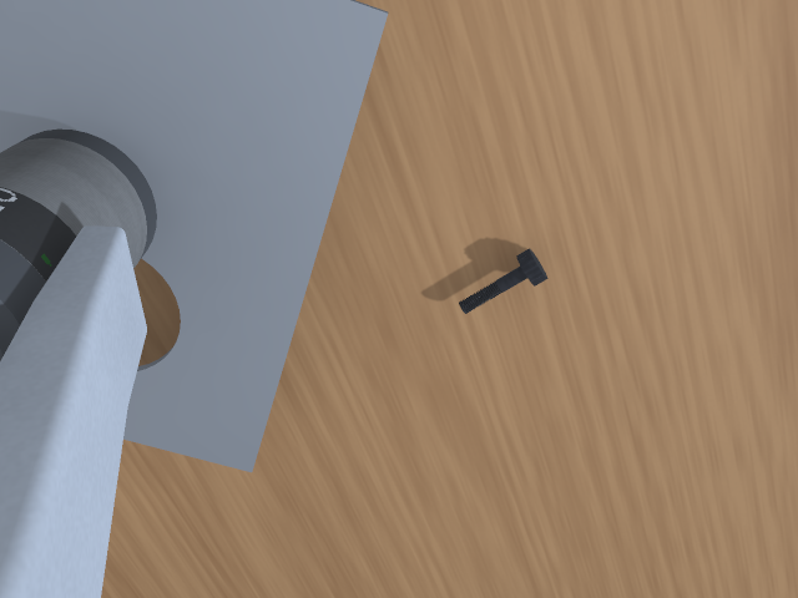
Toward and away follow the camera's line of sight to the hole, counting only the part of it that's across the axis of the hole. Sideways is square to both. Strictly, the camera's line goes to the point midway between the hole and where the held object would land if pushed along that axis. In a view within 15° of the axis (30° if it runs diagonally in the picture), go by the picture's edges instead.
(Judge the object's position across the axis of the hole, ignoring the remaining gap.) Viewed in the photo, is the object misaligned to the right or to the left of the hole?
Left
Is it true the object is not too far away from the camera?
Yes
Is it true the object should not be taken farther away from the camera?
No
